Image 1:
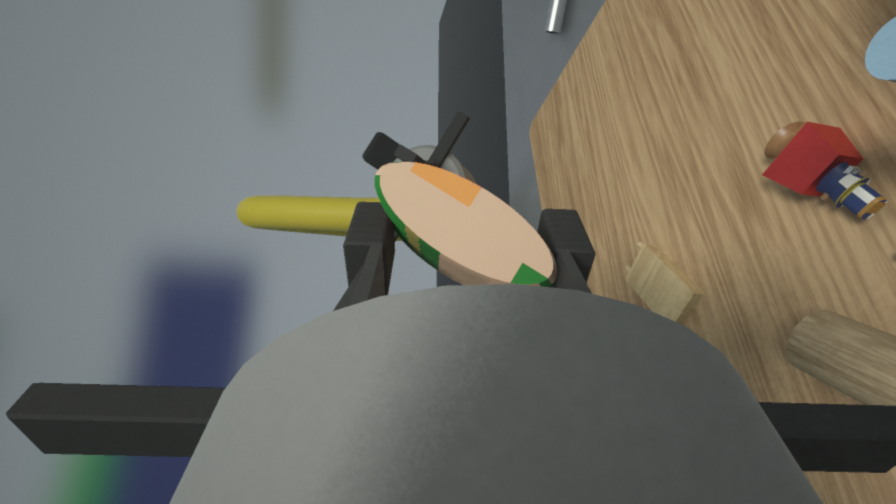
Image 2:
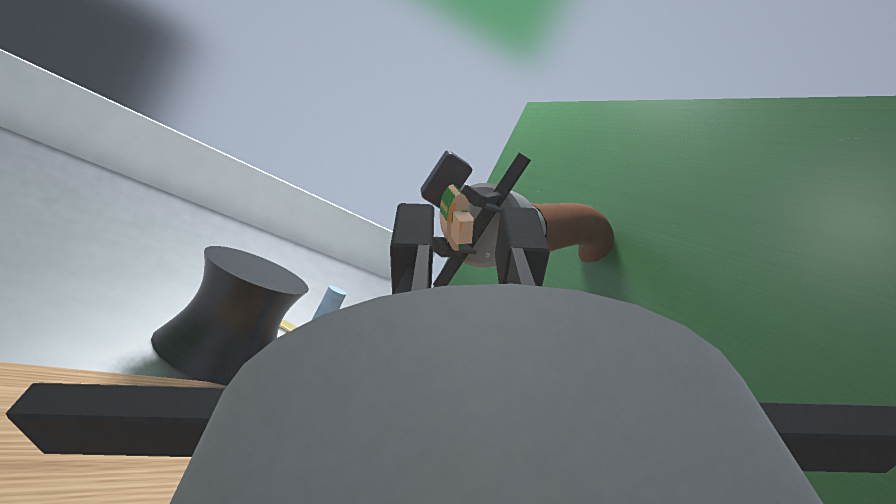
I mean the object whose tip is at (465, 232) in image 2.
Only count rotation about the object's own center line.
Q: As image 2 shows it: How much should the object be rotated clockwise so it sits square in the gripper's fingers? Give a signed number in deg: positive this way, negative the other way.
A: 30
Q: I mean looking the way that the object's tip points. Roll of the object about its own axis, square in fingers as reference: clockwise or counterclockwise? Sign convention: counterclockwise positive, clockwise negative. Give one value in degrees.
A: -30
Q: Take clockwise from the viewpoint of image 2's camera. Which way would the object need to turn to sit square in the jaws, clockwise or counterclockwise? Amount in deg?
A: 30 deg clockwise
